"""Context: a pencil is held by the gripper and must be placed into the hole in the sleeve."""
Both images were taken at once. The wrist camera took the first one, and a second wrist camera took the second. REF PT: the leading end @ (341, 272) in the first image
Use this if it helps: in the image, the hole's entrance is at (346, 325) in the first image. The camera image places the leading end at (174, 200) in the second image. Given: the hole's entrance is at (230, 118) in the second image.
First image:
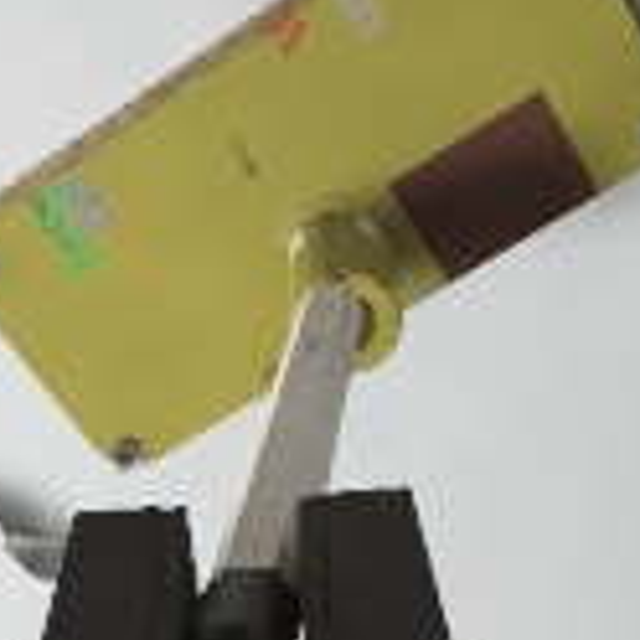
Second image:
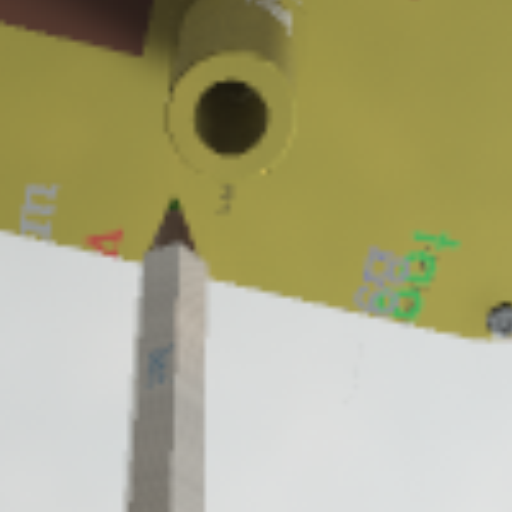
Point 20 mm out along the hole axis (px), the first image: (352, 375)
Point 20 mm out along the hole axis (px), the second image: (225, 171)
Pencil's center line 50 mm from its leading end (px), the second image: (166, 416)
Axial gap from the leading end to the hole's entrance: 6.9 mm
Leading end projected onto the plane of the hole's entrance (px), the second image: (177, 182)
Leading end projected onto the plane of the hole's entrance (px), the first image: (339, 257)

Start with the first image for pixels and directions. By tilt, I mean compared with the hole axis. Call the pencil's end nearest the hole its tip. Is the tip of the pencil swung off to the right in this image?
Yes.

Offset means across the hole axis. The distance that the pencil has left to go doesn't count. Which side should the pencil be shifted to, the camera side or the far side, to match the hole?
The far side, 12.3 mm.

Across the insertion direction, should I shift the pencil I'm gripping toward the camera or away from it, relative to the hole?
I should shift it away from the camera.

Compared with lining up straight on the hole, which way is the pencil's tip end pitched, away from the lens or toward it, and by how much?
Away from the lens, 5°
